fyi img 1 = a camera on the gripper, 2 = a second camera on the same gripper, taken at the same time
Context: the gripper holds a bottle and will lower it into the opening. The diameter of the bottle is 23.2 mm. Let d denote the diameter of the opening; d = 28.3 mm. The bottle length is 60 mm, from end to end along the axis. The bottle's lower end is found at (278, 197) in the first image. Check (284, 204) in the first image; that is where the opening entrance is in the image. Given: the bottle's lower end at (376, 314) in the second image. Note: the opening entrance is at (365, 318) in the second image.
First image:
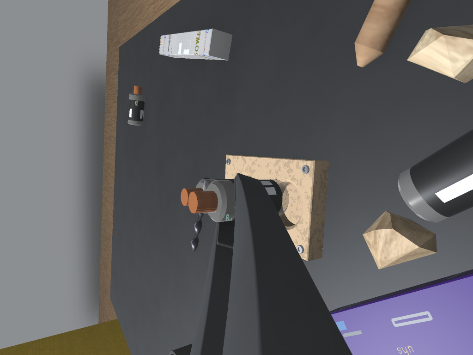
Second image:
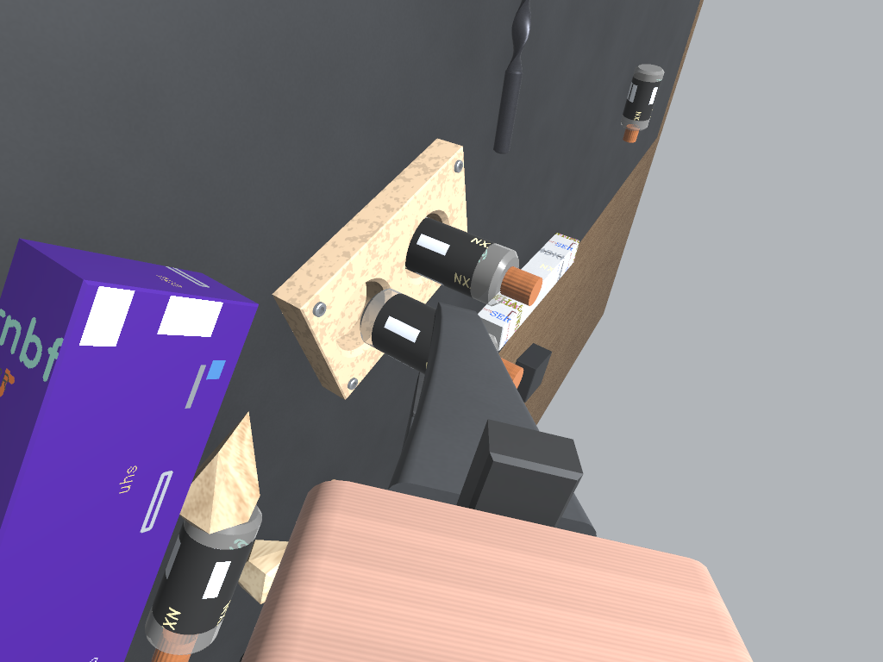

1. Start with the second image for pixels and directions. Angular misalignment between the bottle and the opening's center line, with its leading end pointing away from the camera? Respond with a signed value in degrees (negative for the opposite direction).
0
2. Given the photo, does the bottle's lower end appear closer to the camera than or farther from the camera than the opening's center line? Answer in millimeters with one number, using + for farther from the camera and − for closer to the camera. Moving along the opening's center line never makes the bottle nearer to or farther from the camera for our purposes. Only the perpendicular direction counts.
+5.5
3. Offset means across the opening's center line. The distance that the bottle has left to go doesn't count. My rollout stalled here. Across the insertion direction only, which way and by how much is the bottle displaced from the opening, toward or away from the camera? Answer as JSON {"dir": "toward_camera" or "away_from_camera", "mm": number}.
{"dir": "away_from_camera", "mm": 5.5}
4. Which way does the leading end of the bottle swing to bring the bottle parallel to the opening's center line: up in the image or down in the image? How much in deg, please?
0 degrees
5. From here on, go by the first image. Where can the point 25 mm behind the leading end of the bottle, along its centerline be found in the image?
(246, 199)
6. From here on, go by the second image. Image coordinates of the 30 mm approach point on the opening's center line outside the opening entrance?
(432, 351)
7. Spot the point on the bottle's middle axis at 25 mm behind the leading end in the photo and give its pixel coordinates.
(429, 341)
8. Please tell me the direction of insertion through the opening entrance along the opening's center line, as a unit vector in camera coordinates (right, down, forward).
[-0.83, -0.40, 0.38]
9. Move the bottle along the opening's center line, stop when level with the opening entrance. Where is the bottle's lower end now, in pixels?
(375, 314)
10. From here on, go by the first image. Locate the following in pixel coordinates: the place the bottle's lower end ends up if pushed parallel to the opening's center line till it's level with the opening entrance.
(278, 197)
